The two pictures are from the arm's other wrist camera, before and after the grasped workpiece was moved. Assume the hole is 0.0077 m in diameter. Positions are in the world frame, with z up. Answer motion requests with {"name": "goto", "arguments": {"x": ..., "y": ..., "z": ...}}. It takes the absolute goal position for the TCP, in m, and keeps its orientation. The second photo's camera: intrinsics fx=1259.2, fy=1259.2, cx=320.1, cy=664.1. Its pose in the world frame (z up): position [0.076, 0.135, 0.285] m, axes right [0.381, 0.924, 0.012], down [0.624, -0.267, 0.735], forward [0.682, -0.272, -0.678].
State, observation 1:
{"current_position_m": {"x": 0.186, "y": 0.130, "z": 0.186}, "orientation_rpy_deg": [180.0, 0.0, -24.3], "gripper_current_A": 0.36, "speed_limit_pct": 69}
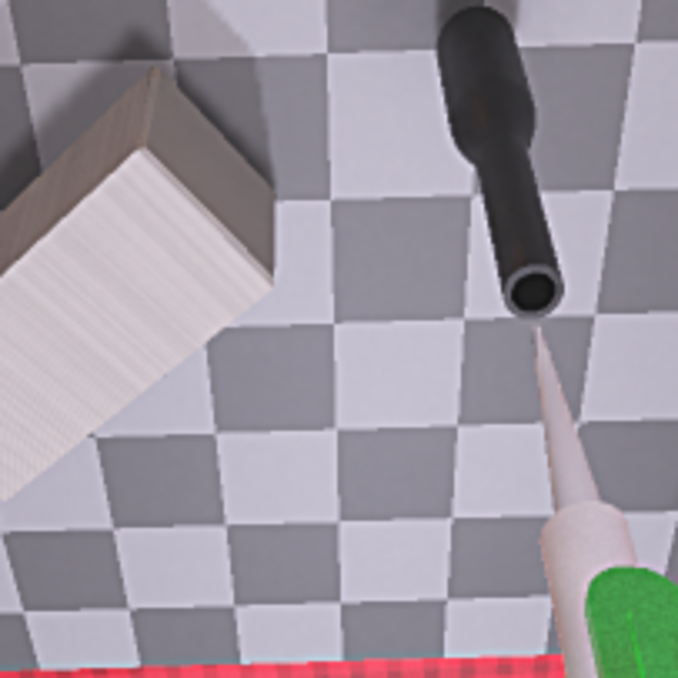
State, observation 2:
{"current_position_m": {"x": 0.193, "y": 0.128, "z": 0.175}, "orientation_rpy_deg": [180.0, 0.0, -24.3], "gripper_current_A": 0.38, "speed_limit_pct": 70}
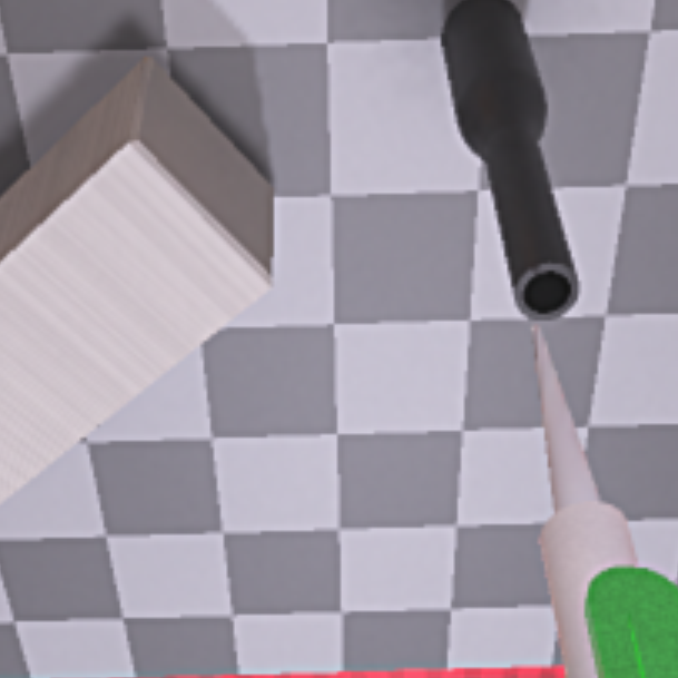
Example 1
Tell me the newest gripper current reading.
0.38 A
